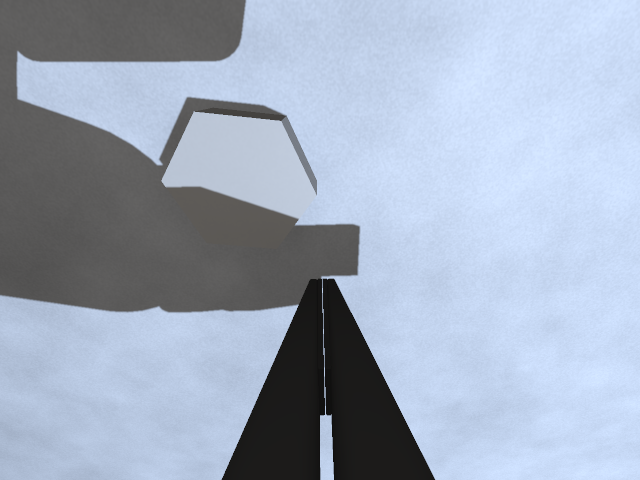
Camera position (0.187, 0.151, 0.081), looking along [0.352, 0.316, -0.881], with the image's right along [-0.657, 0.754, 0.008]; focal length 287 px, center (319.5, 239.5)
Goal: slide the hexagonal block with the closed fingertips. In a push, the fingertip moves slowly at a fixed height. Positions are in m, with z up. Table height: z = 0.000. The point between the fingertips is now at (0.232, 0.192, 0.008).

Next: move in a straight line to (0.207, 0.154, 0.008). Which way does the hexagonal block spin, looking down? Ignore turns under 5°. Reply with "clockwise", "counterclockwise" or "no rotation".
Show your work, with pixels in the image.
The push goes from (322, 299) to (275, 163).
In the image, it goes mostly up.
The center of mass is at (245, 180).
The push's line passes right of the center of mass.
Pushing up, right of the center of mass, turns it counterclockwise.
Answer: counterclockwise

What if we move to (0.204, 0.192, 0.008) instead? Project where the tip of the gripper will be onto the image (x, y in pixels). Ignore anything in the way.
(388, 240)

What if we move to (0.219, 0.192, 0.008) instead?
(351, 273)
